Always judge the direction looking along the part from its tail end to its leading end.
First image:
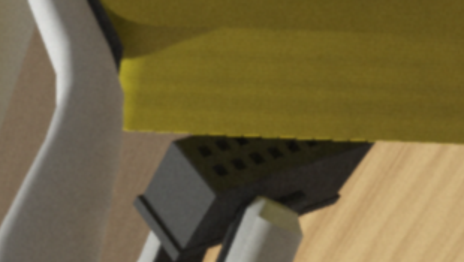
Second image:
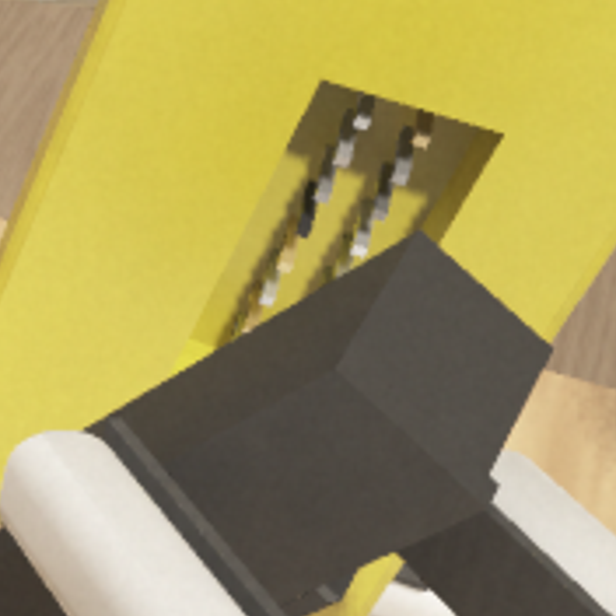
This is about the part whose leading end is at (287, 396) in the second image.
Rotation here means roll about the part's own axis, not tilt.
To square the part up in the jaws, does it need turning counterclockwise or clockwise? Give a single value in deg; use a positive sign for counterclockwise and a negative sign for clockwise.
+25
